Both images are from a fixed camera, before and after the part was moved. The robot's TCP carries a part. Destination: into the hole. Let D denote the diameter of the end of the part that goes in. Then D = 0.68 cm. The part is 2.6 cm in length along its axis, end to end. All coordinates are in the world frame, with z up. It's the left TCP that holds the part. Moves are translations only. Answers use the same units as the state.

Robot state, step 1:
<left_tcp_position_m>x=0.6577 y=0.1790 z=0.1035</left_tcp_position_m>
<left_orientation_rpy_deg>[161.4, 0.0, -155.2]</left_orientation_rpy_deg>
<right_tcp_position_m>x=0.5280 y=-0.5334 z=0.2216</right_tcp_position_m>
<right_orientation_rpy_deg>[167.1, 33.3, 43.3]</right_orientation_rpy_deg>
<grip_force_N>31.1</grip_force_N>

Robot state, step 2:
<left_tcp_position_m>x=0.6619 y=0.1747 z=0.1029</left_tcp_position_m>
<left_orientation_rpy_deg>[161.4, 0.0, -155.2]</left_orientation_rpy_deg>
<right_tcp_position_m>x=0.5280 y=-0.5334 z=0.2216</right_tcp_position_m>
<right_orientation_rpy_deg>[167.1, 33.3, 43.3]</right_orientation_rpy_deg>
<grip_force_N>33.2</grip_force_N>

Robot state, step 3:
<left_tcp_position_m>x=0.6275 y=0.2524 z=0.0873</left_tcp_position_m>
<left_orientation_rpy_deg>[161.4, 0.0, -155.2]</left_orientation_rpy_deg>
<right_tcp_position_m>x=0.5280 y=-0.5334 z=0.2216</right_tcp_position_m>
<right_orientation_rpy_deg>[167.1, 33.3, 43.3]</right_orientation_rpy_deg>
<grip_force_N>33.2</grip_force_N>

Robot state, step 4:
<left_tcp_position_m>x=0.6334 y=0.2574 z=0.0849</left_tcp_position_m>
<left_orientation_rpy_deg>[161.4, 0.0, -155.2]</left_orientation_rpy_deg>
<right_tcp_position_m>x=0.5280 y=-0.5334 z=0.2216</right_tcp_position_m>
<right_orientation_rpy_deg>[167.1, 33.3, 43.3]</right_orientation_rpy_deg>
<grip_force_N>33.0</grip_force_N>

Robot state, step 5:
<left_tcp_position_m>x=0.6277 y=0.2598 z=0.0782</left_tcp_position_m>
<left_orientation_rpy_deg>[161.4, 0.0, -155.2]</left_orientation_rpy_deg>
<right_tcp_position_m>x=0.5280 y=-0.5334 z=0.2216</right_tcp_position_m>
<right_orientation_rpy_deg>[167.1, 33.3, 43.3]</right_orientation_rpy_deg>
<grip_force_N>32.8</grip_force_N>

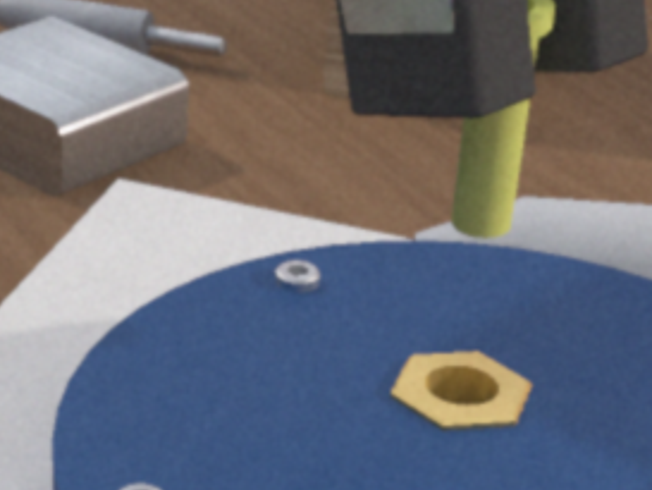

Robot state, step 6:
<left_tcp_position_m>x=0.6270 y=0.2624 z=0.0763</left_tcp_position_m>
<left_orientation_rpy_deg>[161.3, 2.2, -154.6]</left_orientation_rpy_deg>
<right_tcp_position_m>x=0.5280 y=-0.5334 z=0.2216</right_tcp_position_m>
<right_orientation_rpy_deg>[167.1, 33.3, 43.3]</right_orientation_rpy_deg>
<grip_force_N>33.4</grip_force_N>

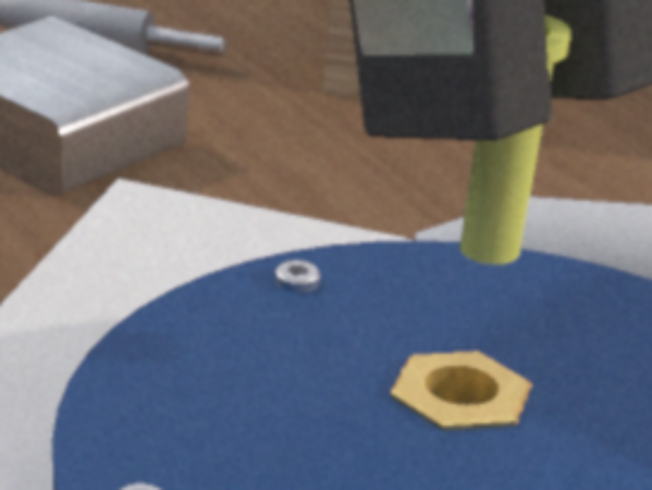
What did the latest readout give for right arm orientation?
[167.1, 33.3, 43.3]
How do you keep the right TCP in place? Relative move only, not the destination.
x=0.0000 y=0.0000 z=0.0000
